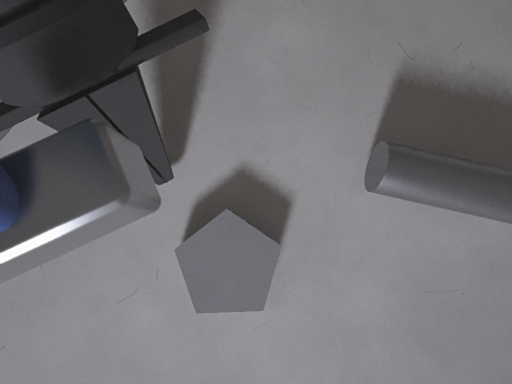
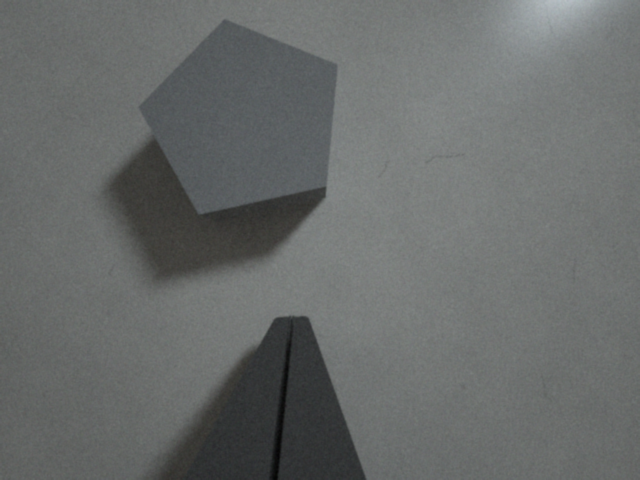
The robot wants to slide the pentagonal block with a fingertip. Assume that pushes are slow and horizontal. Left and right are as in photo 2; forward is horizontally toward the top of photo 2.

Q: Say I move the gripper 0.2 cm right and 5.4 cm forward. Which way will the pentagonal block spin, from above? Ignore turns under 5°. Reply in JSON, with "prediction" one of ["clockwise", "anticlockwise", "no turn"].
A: {"prediction": "anticlockwise"}

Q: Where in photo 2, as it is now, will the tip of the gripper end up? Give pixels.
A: (298, 167)

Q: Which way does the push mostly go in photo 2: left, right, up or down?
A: up

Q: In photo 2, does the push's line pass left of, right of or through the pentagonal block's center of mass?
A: Right of it
